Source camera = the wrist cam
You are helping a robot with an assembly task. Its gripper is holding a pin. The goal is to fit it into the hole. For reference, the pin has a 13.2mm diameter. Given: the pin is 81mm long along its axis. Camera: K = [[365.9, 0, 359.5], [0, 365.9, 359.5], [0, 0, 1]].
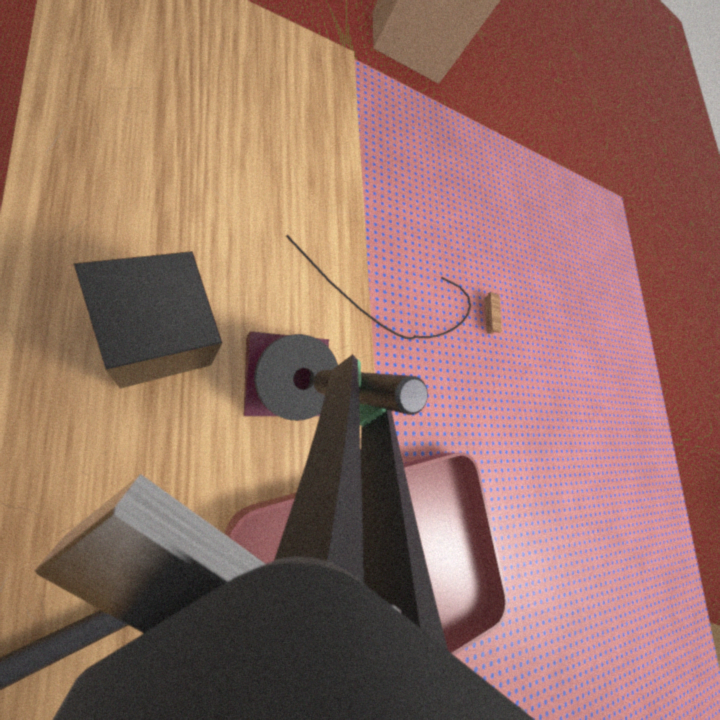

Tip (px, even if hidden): [324, 381]
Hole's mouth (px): [304, 378]
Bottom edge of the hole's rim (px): [302, 390]
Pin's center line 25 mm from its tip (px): [344, 384]
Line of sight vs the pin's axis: 21.6°
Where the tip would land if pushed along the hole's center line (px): [297, 377]

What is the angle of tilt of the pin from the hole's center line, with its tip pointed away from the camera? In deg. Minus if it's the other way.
0.0

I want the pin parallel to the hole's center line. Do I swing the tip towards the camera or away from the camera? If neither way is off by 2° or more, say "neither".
neither

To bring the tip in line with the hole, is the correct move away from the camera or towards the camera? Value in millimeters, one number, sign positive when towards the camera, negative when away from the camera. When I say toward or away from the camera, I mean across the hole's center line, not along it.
-4.3

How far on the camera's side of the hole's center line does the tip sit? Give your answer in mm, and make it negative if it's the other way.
4.3
